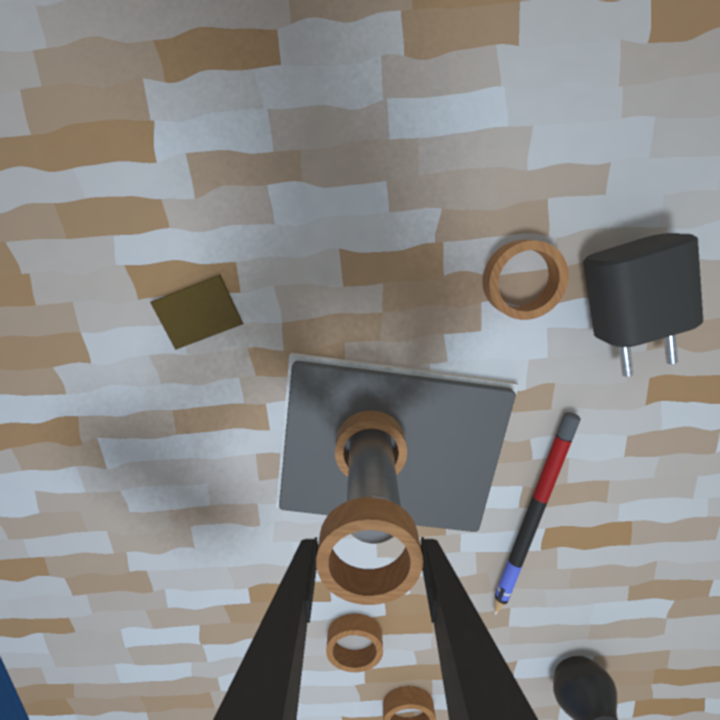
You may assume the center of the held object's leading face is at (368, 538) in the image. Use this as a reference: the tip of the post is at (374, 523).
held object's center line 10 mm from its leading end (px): (369, 561)
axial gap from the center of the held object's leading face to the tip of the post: 7.1 mm
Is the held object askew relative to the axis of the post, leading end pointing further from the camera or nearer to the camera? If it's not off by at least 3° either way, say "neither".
neither
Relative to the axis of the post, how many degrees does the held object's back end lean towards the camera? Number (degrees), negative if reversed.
0
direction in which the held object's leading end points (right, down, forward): [0.00, -0.31, 0.95]
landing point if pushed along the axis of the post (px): (368, 523)
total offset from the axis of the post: 2.1 mm
